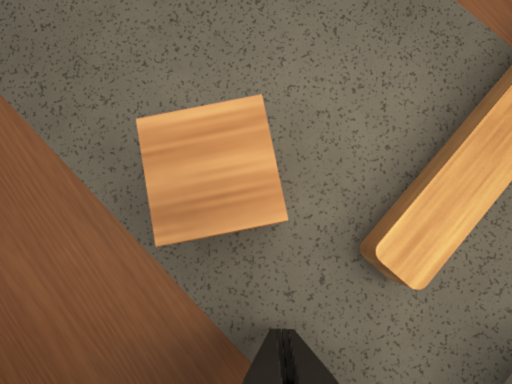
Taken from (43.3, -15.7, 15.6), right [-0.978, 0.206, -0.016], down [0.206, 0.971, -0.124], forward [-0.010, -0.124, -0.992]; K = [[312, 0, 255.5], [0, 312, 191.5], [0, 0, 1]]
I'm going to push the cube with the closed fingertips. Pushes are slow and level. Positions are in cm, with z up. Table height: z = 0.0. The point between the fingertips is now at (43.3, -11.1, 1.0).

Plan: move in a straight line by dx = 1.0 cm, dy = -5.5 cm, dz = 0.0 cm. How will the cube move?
It slides along with almost no turn.

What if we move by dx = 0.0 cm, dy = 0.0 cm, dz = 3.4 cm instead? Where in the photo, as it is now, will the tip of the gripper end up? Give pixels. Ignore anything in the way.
(288, 366)
